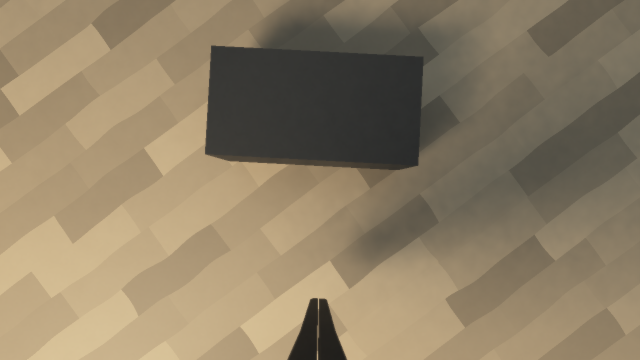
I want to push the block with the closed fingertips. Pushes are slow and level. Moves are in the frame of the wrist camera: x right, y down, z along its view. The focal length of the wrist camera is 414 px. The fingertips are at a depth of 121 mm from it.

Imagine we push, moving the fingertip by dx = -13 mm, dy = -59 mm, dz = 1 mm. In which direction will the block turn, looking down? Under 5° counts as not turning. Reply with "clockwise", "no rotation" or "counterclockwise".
clockwise

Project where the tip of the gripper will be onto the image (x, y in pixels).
[275, 103]

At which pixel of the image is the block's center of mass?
[315, 114]

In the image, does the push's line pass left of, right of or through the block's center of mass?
Left of it

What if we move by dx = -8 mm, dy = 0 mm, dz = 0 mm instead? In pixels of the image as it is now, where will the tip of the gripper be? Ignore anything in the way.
[291, 305]
